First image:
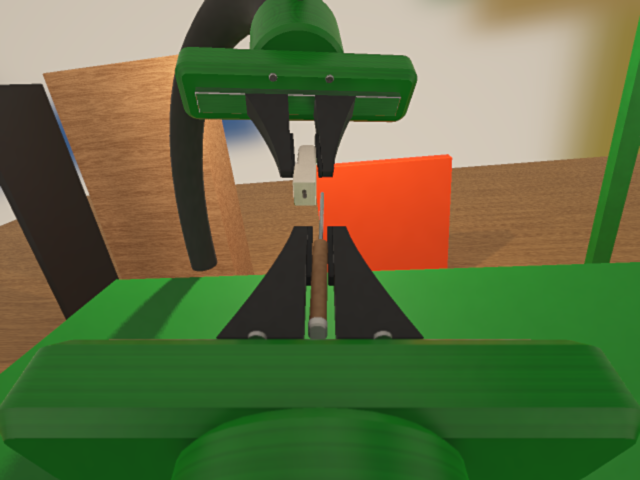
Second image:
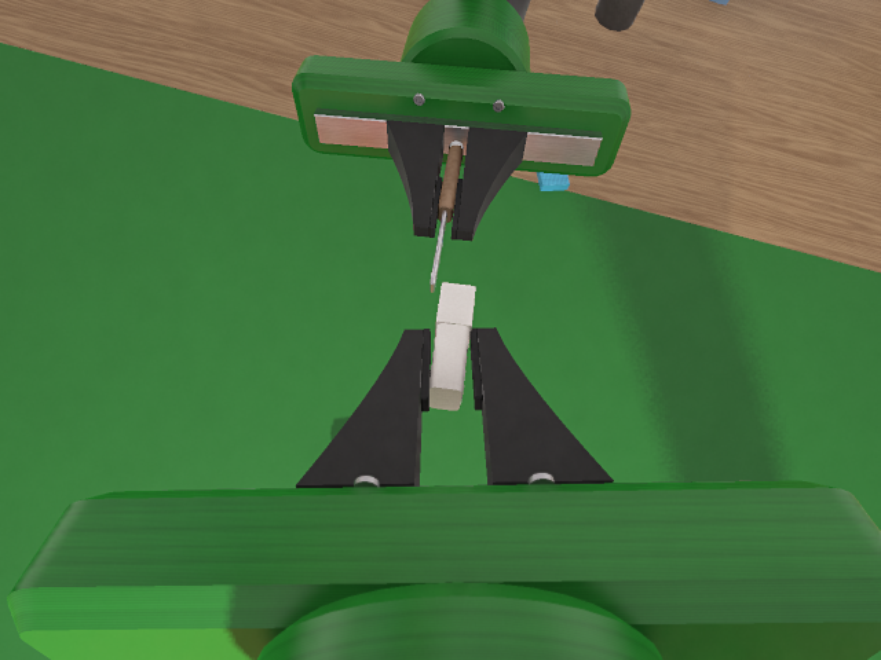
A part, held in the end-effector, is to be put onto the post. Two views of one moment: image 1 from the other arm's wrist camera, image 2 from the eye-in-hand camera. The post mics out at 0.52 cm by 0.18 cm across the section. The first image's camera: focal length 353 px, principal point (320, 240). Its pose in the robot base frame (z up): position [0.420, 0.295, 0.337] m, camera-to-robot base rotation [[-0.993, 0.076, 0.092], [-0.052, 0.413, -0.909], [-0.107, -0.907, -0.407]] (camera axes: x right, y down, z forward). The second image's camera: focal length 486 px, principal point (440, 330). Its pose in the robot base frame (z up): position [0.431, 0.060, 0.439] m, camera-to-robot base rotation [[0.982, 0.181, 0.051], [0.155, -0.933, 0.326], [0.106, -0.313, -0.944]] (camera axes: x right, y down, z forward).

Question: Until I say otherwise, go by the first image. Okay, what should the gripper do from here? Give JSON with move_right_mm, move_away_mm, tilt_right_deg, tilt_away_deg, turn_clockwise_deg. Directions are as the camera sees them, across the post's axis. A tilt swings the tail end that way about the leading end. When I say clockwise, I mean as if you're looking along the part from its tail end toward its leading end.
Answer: {"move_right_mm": 8.9, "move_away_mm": -1.3, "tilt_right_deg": 1, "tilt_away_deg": 2, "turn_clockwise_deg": -1}
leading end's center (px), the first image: (304, 194)
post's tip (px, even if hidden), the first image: (322, 195)
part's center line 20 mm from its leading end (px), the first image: (306, 172)
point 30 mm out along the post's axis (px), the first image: (323, 166)
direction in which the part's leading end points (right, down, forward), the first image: [-0.02, 0.68, -0.73]
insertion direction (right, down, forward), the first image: [-0.02, 0.65, -0.76]
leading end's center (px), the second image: (457, 298)
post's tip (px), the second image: (431, 288)
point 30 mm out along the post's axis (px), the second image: (418, 362)
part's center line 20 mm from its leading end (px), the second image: (451, 345)
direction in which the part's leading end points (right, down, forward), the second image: [0.11, -0.79, 0.61]
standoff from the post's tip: 2.4 mm
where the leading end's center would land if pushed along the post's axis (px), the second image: (457, 292)
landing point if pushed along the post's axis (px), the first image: (304, 196)
